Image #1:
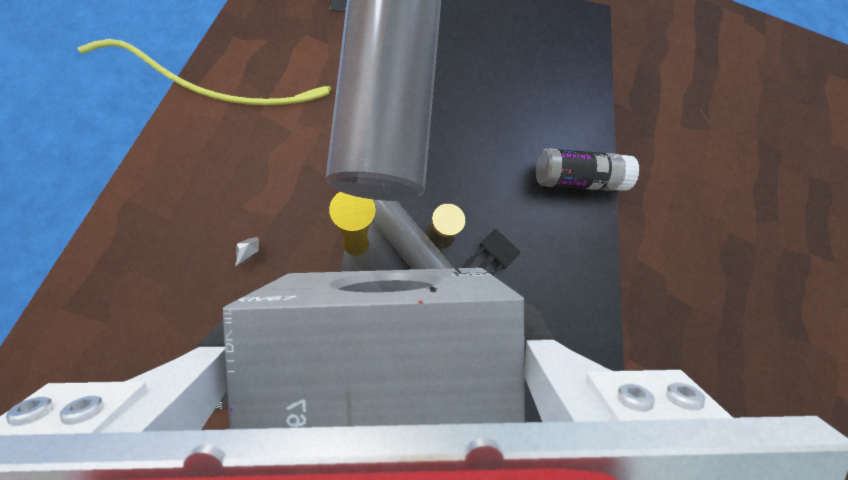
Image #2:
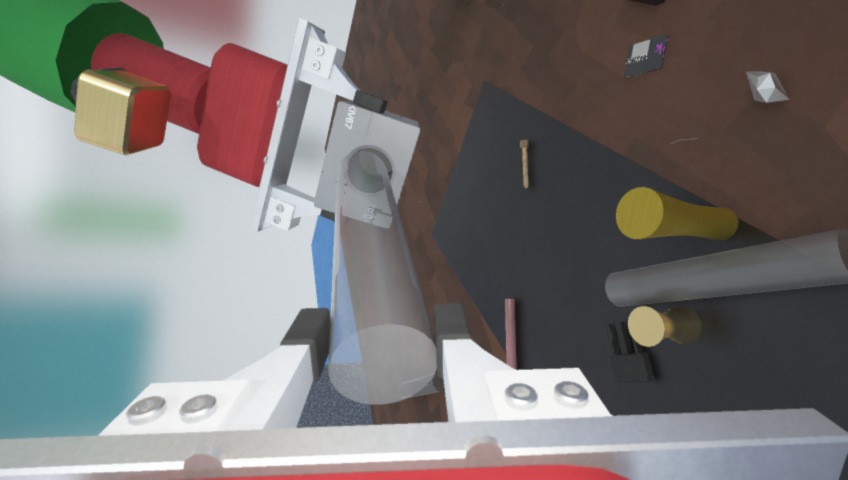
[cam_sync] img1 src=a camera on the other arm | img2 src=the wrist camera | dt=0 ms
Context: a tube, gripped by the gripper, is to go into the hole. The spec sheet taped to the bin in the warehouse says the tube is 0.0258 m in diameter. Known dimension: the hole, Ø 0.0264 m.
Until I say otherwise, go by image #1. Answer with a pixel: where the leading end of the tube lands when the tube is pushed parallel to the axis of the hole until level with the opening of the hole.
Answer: (378, 282)
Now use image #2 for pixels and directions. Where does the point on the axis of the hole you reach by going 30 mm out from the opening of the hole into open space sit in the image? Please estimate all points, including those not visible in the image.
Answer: (363, 181)
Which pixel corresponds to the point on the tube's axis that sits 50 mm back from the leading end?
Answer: (367, 216)
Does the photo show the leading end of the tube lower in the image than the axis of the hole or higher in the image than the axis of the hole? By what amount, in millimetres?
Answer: higher, 2.5 mm
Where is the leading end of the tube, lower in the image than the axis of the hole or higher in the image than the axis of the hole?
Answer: higher
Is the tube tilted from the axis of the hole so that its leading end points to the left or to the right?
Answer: left
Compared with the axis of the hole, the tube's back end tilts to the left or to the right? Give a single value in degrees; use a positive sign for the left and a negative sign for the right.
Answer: -8
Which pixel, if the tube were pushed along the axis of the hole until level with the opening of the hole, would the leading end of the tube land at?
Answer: (367, 167)
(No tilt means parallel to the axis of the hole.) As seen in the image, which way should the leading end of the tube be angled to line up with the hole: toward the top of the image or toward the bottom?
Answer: bottom
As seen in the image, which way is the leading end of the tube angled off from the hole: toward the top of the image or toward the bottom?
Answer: top
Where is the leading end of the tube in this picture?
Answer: (362, 174)
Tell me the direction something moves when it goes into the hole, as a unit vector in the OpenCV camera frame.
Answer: [-0.03, -0.33, 0.94]
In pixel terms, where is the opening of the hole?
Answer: (369, 171)
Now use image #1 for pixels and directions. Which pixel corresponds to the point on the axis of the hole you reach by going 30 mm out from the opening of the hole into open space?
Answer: (383, 169)
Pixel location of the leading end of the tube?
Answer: (375, 190)
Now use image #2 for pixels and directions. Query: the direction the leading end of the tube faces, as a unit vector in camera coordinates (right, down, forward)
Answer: [-0.17, -0.48, 0.86]
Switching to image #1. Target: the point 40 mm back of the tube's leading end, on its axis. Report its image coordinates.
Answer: (389, 49)
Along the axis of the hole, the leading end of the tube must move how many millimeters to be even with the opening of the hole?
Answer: 24.4 mm
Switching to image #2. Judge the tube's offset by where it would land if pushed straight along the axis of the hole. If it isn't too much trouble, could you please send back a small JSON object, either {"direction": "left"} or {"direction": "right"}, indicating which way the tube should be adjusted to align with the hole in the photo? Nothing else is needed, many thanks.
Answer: {"direction": "right"}
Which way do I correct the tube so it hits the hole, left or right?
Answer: right
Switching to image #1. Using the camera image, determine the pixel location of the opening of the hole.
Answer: (386, 281)
